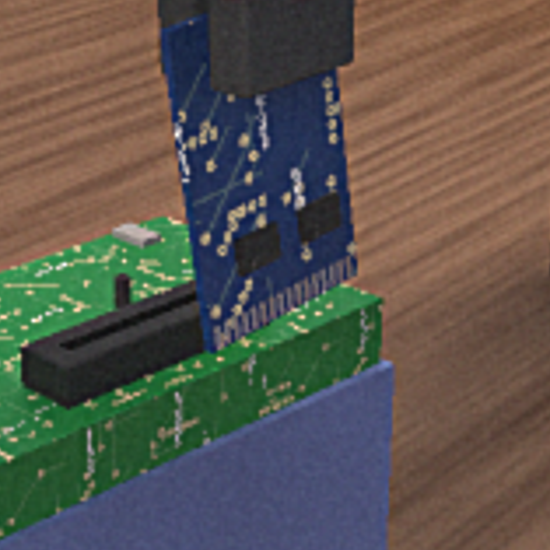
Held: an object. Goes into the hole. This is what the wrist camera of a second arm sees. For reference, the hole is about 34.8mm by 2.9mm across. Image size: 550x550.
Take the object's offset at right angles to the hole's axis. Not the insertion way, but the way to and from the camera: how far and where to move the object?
2.8 mm farther from the camera
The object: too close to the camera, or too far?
Too close
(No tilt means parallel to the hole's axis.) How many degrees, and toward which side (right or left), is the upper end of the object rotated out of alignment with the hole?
7° to the left
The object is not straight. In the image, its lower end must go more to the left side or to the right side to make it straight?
left
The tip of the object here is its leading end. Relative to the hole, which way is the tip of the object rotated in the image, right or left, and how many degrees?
Right, 7 degrees
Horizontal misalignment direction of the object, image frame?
right
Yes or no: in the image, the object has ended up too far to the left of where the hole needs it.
No
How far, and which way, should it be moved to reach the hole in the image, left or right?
21.3 mm left
